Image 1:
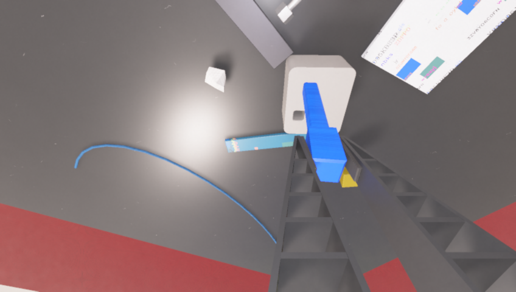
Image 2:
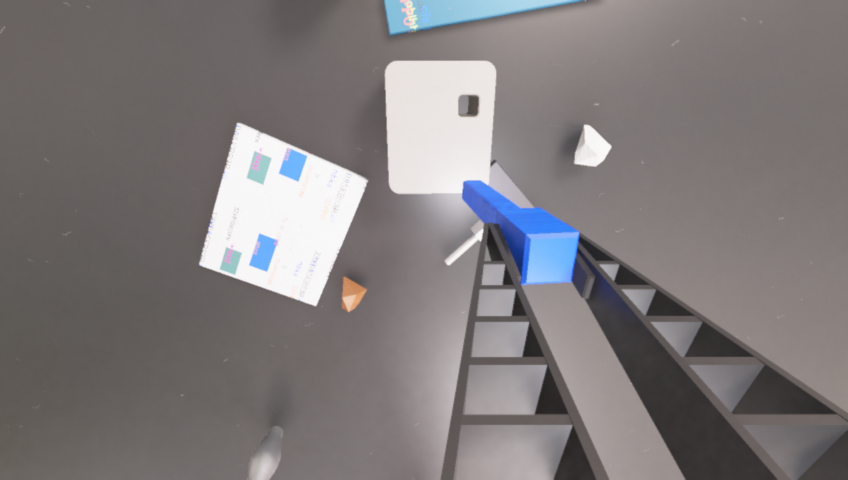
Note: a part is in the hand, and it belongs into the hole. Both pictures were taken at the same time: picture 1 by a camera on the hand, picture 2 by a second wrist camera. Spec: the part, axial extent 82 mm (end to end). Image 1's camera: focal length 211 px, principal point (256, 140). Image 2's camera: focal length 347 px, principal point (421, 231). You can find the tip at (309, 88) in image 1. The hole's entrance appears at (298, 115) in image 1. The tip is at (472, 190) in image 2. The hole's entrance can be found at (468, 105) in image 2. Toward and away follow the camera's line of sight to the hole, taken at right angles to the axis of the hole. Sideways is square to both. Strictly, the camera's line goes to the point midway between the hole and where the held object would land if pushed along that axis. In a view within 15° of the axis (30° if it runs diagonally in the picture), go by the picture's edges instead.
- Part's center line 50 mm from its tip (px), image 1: (317, 128)
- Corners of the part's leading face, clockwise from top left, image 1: (303, 82), (317, 82), (315, 95), (301, 94)
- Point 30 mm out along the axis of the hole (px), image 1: (303, 134)
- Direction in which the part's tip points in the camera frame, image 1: [0.11, -0.63, 0.77]
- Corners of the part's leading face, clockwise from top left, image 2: (462, 180), (483, 179), (482, 200), (461, 200)
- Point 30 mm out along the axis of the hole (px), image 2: (480, 107)
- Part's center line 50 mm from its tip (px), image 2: (508, 222)
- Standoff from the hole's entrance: 24.2 mm
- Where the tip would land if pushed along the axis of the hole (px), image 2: (464, 179)
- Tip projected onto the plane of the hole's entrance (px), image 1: (305, 76)
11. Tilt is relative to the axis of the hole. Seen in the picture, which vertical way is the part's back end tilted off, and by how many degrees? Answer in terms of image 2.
Up, 2°
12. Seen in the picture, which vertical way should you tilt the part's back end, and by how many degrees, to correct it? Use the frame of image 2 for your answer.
Down, 2°
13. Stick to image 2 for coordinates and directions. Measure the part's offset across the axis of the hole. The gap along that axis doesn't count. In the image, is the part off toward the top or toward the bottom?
Bottom
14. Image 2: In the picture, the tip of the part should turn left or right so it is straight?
right
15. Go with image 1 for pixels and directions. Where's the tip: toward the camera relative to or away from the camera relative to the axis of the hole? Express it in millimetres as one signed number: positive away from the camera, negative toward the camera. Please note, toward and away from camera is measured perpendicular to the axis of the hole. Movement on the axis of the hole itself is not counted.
-34.3
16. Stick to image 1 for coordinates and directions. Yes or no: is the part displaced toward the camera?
Yes
